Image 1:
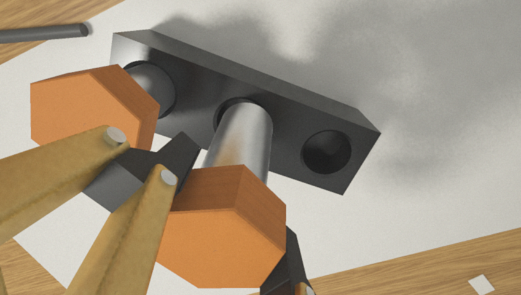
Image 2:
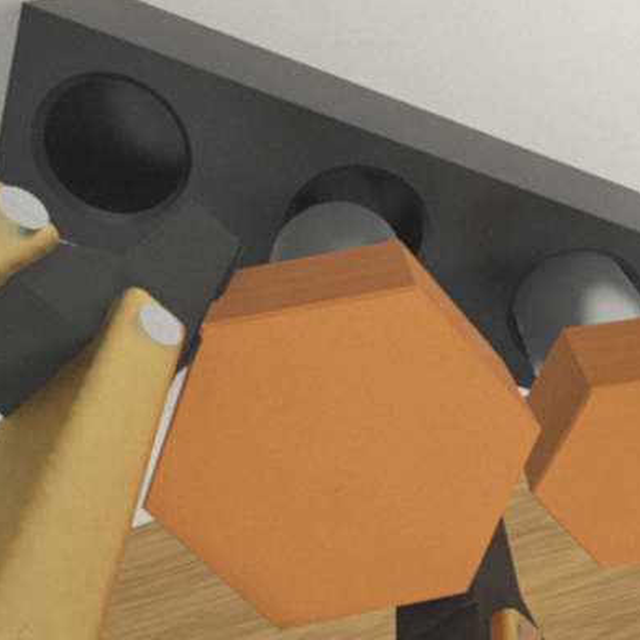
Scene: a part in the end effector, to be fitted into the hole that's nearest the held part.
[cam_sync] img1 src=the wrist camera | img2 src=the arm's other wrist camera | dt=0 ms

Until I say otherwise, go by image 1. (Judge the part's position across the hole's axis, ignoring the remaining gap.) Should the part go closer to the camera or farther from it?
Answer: Farther
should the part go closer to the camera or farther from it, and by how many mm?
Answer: farther from the camera, 4.2 mm
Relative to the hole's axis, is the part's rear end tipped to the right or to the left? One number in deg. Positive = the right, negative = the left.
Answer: -2
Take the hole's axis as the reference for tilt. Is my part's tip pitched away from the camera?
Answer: No.
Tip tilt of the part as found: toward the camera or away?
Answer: As found, the tip is tilted 9° toward the camera.
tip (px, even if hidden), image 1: [247, 124]
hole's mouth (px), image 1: [241, 124]
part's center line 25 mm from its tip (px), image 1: [240, 150]
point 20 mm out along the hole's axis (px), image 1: [238, 138]
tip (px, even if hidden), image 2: [337, 264]
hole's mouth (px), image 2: [357, 236]
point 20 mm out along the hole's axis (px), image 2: [354, 273]
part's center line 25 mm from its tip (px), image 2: [338, 301]
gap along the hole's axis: 0.84 cm
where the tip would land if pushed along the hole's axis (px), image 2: [339, 249]
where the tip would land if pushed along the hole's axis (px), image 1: [248, 119]
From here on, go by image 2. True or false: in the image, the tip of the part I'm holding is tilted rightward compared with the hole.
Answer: False
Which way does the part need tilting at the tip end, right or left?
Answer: Right
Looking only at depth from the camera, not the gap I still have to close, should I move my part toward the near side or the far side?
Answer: Toward the near side.
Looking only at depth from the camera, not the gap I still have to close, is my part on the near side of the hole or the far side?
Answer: It's on the far side.
